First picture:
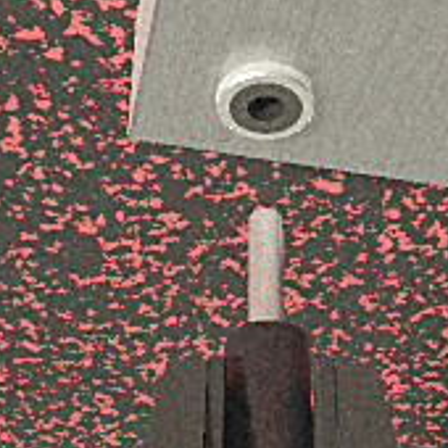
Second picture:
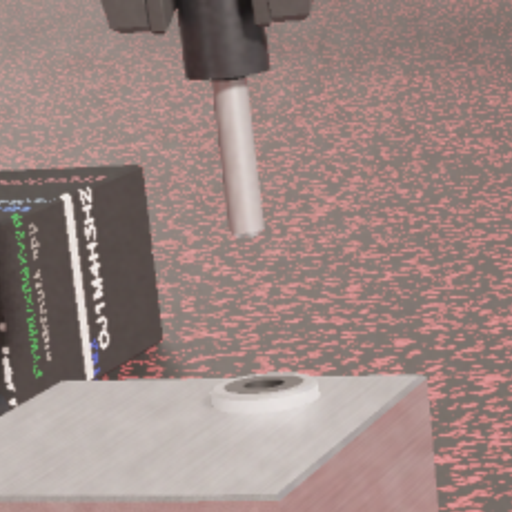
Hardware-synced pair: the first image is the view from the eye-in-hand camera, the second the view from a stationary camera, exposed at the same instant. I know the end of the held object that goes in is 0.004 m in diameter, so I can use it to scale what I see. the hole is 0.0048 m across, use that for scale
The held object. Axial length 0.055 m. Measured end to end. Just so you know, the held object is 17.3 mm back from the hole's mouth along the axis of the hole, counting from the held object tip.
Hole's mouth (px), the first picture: (265, 108)
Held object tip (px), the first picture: (265, 215)
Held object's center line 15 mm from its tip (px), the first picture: (266, 321)
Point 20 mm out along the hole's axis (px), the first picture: (265, 237)
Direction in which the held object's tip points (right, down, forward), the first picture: [0.00, -0.86, 0.51]
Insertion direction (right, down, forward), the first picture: [0.01, -0.86, 0.51]
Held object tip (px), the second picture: (247, 235)
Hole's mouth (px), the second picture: (263, 384)
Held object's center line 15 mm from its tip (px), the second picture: (231, 100)
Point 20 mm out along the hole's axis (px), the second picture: (245, 210)
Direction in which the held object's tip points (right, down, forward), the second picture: [0.10, 0.94, 0.32]
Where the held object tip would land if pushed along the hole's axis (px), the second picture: (263, 385)
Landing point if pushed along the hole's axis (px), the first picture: (265, 105)
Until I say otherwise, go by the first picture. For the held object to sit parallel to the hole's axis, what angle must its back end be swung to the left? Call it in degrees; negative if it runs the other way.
1
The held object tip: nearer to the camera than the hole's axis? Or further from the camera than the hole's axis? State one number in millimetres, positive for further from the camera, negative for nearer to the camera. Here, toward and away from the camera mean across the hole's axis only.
-0.6
